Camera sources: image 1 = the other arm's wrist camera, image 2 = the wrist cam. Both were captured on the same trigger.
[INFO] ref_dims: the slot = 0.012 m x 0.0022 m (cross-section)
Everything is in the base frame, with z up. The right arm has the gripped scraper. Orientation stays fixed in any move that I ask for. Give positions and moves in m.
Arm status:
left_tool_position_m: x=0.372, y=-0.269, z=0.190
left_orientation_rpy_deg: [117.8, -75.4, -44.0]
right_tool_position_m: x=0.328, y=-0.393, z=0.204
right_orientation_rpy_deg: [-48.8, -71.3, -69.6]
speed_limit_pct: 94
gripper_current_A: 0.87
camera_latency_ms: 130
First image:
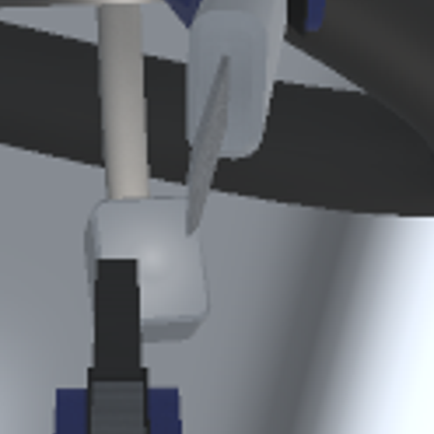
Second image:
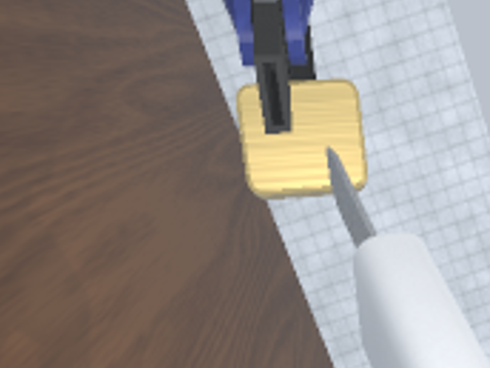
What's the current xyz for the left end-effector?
x=0.372, y=-0.269, z=0.190
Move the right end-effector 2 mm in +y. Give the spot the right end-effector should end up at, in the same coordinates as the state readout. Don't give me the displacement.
x=0.328, y=-0.391, z=0.204
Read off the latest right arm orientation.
[-48.8, -71.3, -69.6]
